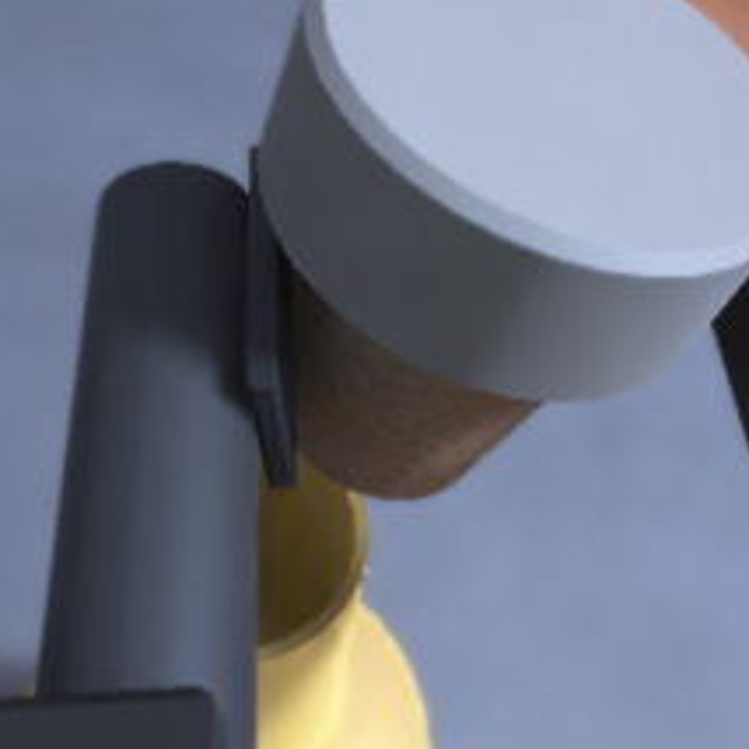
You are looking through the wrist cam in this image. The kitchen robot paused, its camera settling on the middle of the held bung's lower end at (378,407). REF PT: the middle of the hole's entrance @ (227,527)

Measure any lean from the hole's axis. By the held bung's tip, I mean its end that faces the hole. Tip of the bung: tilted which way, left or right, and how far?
12° to the left
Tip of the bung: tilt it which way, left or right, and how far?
12° to the right
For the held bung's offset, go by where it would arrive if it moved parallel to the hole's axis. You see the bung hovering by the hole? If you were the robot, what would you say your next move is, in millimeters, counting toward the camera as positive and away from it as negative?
+4.9 mm
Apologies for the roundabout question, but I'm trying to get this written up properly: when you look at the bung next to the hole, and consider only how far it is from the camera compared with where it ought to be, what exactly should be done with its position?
Move it closer to the camera
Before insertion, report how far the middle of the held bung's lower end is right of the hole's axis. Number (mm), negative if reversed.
12.8
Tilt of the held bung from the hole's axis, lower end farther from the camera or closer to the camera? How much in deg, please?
Closer, 2°
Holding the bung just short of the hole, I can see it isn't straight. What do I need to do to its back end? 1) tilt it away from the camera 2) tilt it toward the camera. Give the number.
2
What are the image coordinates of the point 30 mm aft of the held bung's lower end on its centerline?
(510,165)
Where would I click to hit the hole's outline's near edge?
(209,651)
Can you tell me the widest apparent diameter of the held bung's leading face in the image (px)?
213 px
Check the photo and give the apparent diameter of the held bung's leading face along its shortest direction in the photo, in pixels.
162 px
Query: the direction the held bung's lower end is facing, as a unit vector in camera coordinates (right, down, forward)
[-0.29, 0.63, 0.72]
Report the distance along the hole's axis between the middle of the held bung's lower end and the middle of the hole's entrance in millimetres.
15.5 mm
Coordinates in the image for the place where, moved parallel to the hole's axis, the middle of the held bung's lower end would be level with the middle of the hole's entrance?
(362,496)
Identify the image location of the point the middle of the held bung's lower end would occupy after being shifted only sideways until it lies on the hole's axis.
(228,439)
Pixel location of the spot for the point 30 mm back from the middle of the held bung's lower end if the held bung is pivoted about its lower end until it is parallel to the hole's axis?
(424,161)
